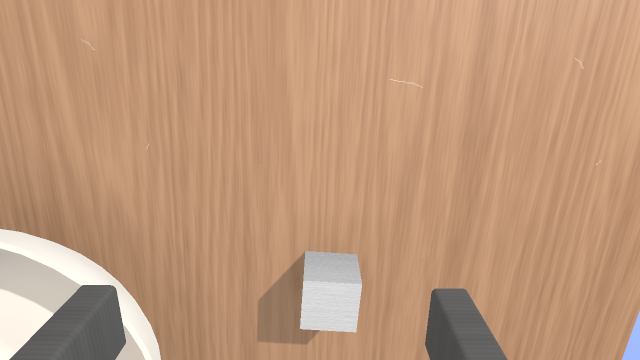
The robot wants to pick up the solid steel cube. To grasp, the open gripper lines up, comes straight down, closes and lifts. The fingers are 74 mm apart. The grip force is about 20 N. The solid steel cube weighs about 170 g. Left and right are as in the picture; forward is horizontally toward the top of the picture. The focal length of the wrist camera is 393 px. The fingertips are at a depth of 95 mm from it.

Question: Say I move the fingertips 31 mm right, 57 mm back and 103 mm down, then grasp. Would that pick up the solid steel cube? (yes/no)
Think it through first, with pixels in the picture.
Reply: Open fingertips: [287, 278] and [425, 279]
Their height above the table: 7 mm
Way in: clear.
The fingers overlap it by 21 mm from their tips.
Width at the pads: 27 mm
Once gripped, the pads press on it head-on.
Weight: about 170 g
Center of mass: [329, 290], 2 mm horizontally from the middle of where it's gripped
The pads can hold that.
Answer: yes

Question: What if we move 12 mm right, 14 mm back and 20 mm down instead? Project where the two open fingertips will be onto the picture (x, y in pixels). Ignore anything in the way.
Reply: [200, 310] and [443, 312]

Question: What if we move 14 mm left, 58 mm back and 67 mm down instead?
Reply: [181, 324] and [345, 326]

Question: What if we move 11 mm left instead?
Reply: [77, 315] and [383, 317]

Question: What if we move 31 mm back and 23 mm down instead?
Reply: [171, 348] and [400, 350]

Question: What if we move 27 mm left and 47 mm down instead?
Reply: [109, 227] and [317, 230]

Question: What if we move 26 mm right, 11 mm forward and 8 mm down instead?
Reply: [233, 256] and [526, 259]

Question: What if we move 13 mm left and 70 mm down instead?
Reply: [172, 203] and [352, 204]
